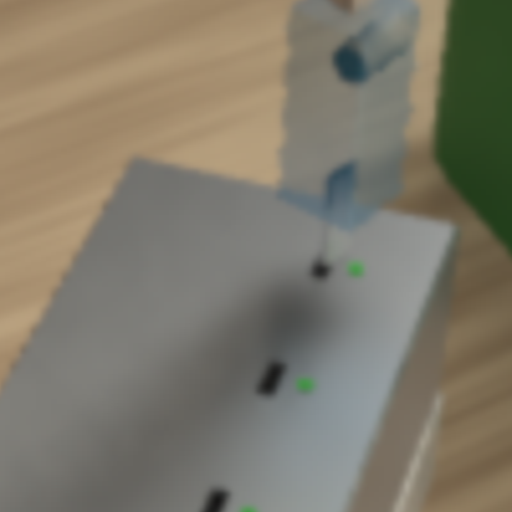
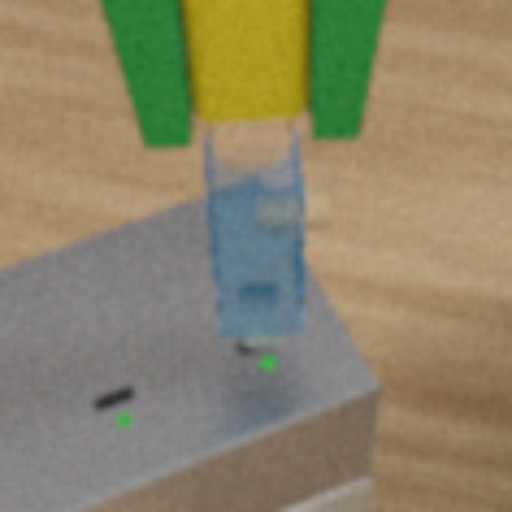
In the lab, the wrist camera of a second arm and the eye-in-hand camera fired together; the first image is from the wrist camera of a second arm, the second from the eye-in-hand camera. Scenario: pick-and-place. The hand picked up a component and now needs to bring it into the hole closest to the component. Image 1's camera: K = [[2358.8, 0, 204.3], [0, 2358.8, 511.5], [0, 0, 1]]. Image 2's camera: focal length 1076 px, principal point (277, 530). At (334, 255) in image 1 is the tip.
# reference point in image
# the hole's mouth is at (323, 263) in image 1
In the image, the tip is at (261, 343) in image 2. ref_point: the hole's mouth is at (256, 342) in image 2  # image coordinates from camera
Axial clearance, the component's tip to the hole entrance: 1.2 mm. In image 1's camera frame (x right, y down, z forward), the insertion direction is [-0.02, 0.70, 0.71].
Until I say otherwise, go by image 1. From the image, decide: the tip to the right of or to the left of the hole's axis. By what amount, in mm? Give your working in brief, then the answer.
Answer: Tip at (334, 255), hole at (323, 263)
Gap along the axis ≈ 1.2 mm
Pushed straight in, it lands at (334, 263)
Its miss has a component of 10.3 px to the right
Scale that way ≈ 8.48 px/mm
Offset = 10.3 / 8.48 = 1.2 mm
So: Right, 1.2 mm

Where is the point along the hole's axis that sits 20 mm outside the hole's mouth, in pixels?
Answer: (334, 124)

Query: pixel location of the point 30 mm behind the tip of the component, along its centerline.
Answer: (352, 40)

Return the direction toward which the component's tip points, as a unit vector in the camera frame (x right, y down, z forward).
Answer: [-0.02, 0.70, 0.71]

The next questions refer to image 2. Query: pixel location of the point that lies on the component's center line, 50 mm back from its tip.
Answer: (247, 47)

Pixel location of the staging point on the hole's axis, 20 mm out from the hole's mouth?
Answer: (251, 249)

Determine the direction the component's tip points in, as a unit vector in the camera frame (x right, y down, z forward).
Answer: [0.01, 0.42, 0.91]

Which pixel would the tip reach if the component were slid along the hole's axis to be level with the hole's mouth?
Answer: (262, 348)

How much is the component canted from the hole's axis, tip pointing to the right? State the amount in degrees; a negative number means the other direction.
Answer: 0
